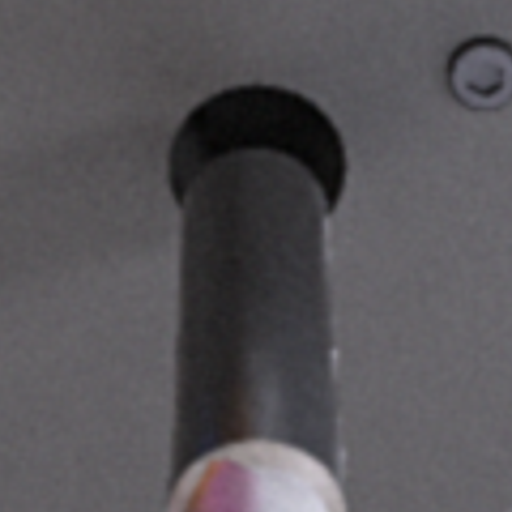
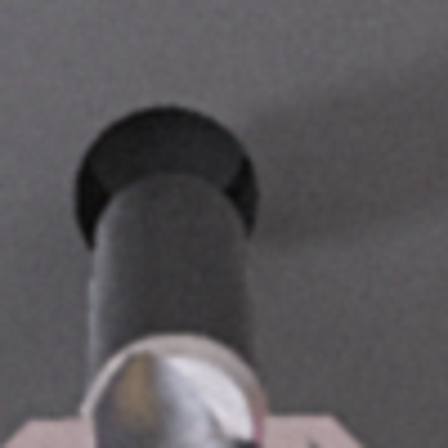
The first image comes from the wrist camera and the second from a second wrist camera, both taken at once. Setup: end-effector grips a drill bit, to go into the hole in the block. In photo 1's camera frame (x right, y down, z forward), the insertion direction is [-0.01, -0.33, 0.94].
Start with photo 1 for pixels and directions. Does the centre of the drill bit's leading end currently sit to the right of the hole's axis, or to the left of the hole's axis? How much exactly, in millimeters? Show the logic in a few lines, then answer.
Leading end at (254, 211), hole at (257, 168)
Gap along the axis ≈ 9.7 mm
Pushed straight in, it lands at (253, 154)
Its miss has a component of 3.9 px to the left
Scale that way ≈ 15.04 px/mm
Offset = 3.9 / 15.04 = 0.3 mm
Answer: left, 0.3 mm
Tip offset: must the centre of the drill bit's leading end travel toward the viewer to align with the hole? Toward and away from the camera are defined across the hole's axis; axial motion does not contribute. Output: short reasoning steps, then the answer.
Leading end at (254, 211), hole at (257, 168)
Gap along the axis ≈ 9.7 mm
Pushed straight in, it lands at (253, 154)
Its miss has a component of 13.4 px toward the viewer
Scale that way ≈ 13.96 px/mm
Offset = 13.4 / 13.96 = 1.0 mm
Answer: no
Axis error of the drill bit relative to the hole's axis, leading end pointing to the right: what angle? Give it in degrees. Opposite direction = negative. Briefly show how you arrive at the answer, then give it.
Leading end at (254, 211)
30 mm back along its center line: (256, 424)
If it were straight, that would be at (257, 424)
The difference has a component of 1.3 px to the left
At about 18.24 px/mm, that's 1.3 / 18.24 = 0.1 mm
Its tail end leans asin(0.1 / 30) = 0° that way
Answer: 0
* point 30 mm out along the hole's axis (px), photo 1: (261, 363)
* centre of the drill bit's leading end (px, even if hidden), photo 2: (170, 244)
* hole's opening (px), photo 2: (165, 197)
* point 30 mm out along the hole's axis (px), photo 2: (167, 307)
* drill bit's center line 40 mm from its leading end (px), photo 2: (176, 420)
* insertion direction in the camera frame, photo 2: [-0.01, -0.09, 1.00]
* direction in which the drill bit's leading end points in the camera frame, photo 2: [-0.01, -0.09, 1.00]
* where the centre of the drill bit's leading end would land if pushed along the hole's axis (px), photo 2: (170, 212)
